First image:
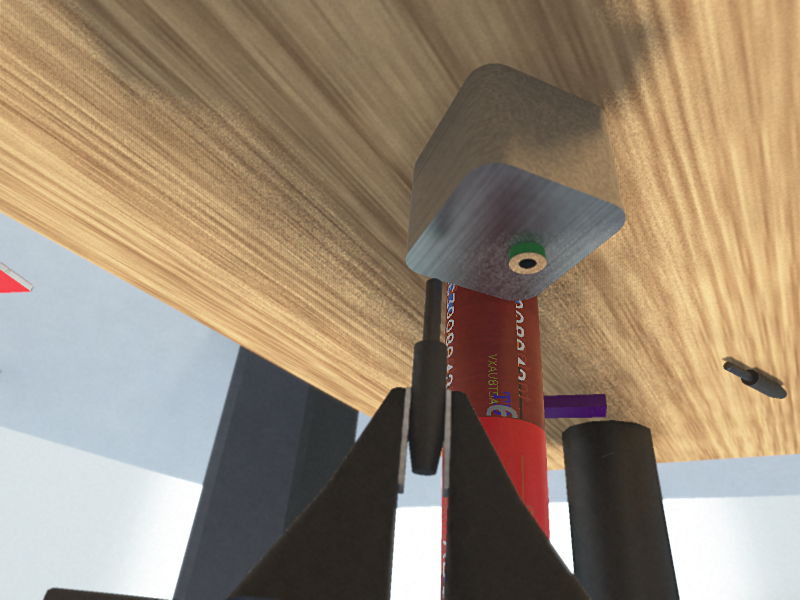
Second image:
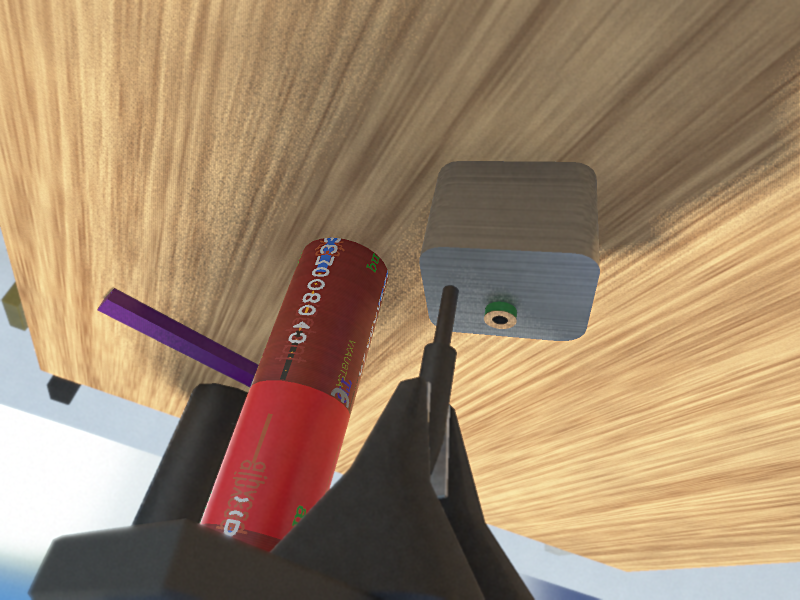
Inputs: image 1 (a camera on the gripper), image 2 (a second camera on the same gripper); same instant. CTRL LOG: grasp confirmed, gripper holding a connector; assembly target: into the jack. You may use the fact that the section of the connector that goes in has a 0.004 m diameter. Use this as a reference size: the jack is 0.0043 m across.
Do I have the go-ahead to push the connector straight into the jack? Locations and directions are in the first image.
No. Shift the connector 22.4 mm right and 0.6 mm toward the camera. Then push it straight in.
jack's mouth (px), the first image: (527, 263)
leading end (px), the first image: (434, 281)
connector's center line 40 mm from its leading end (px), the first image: (425, 444)
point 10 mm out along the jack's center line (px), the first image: (529, 298)
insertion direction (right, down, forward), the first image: [0.08, -0.84, 0.54]
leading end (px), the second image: (451, 288)
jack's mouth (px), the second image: (500, 320)
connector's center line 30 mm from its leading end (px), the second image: (432, 399)
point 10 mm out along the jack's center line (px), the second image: (496, 351)
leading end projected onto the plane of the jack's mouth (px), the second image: (453, 273)
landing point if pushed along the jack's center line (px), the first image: (435, 265)
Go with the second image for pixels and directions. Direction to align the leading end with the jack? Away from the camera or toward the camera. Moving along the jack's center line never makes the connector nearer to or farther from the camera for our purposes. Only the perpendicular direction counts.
away
